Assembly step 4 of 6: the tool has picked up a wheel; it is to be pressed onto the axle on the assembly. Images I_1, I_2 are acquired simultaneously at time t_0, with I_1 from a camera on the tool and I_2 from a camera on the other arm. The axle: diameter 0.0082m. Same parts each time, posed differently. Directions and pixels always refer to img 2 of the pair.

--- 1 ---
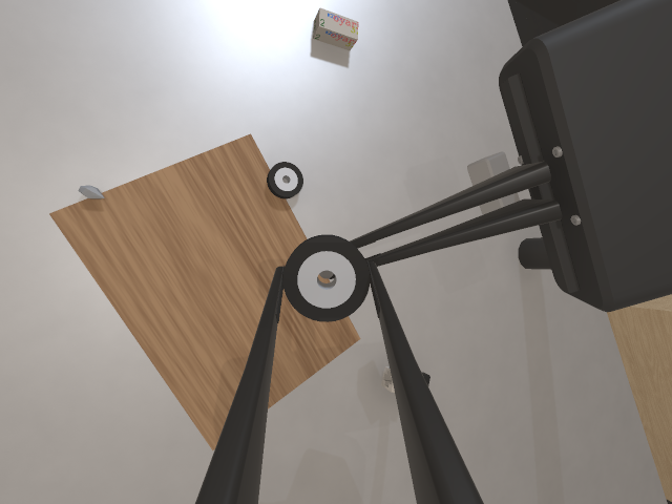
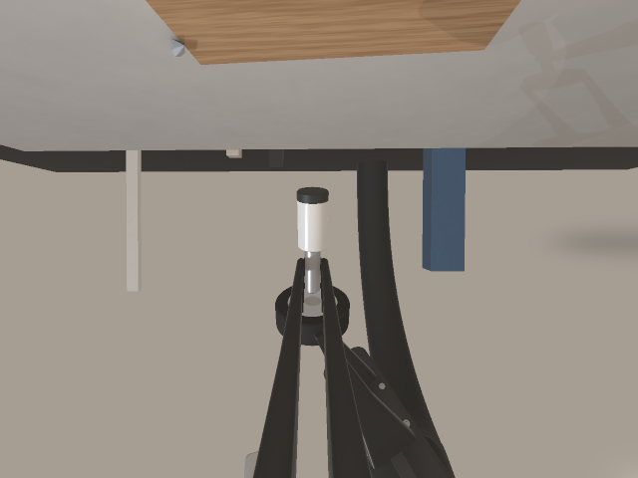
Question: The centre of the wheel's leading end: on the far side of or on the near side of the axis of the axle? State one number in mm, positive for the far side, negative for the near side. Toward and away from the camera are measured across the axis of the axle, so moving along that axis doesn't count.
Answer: 0.0
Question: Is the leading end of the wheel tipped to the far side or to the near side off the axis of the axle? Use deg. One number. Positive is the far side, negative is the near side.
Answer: 0.0
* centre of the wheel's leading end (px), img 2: [312, 300]
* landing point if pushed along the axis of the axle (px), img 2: [312, 290]

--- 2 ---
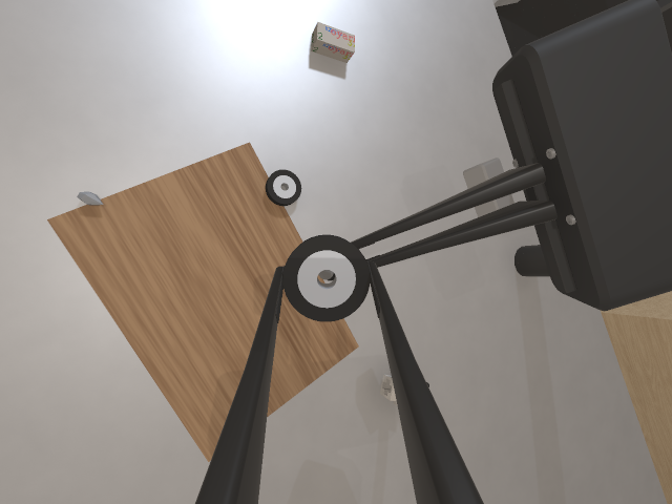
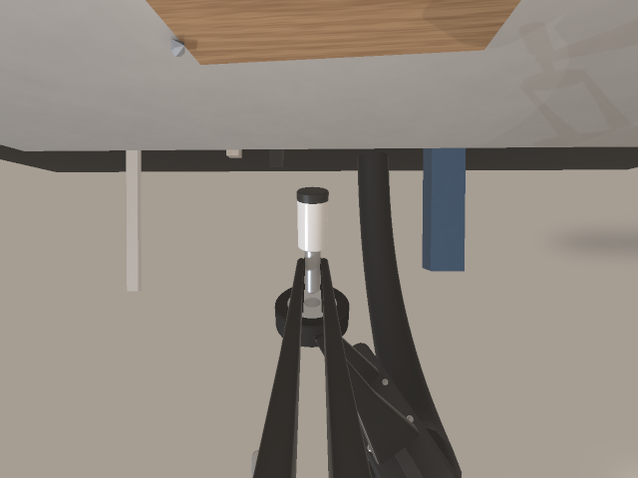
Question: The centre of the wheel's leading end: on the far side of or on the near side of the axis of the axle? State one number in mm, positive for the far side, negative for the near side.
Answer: -0.1
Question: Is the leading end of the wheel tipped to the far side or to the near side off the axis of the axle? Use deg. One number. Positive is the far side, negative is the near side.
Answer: 0.0
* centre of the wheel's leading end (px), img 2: [312, 302]
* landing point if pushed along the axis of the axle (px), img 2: [312, 291]

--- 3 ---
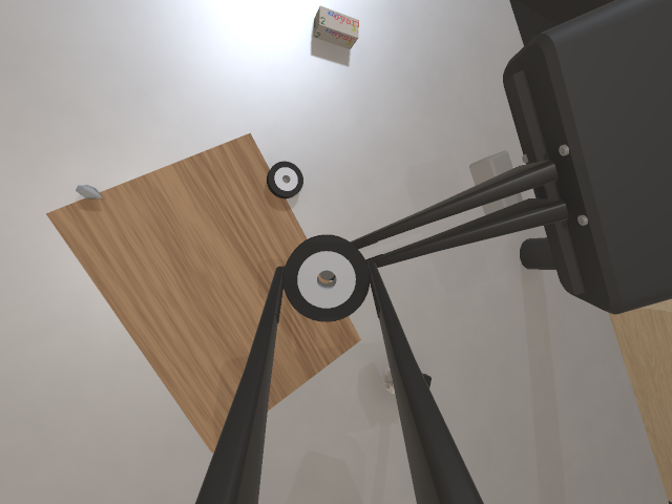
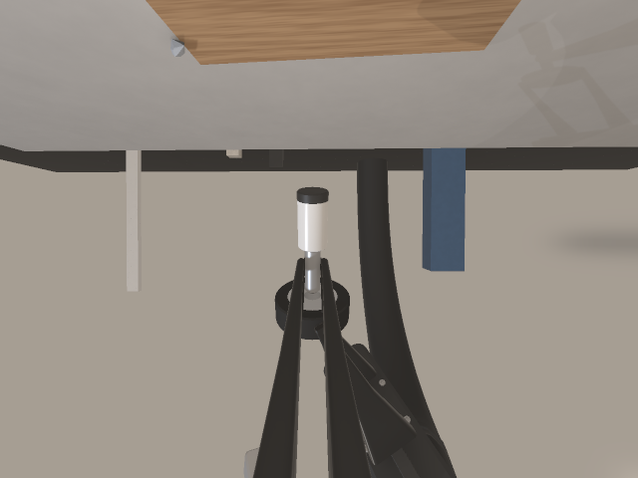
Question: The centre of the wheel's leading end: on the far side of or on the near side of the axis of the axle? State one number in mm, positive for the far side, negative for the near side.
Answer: 0.3
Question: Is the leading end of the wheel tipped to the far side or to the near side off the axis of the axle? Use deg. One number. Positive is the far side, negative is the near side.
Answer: 0.0
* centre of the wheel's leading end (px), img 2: [312, 295]
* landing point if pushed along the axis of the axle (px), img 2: [312, 290]

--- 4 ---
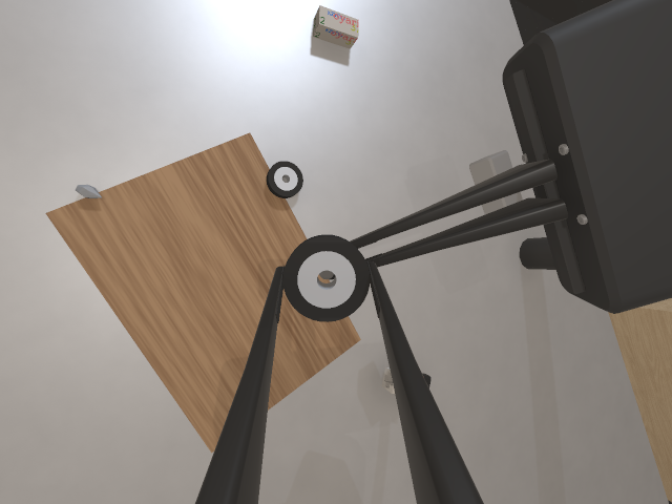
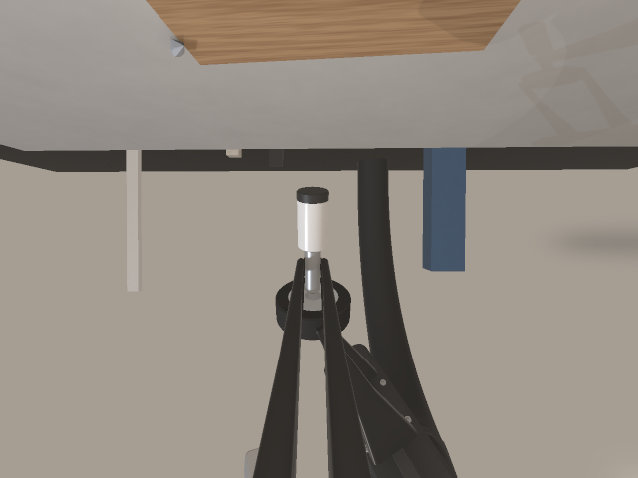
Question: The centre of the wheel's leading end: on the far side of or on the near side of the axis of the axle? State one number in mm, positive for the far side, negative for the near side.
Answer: 0.2
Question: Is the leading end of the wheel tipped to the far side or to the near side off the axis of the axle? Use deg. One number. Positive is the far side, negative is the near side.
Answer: 0.0
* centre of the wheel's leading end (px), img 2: [313, 295]
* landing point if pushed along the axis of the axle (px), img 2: [313, 290]

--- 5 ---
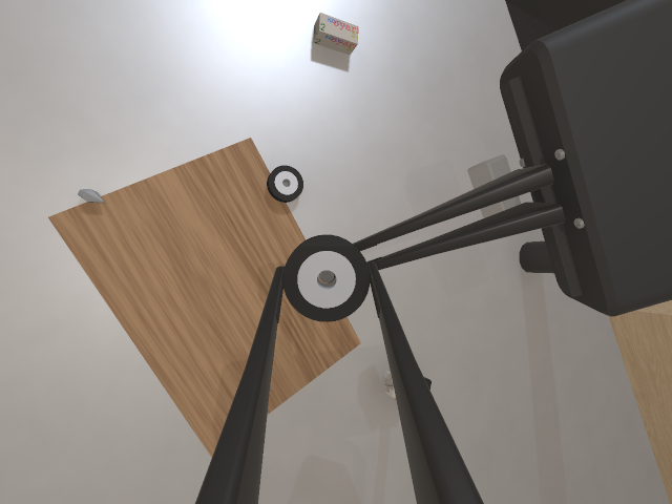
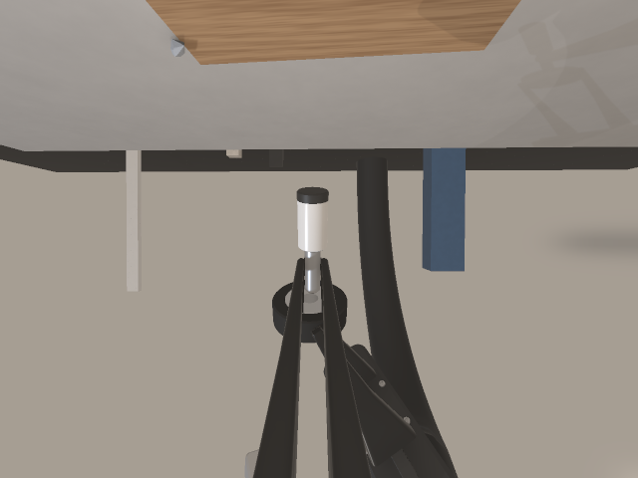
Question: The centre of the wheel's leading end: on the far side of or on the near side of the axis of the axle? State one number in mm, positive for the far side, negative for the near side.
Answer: -0.5
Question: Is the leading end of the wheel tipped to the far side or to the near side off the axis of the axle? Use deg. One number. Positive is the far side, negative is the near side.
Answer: 0.0
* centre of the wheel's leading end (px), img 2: [309, 298]
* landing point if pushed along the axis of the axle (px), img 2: [309, 291]
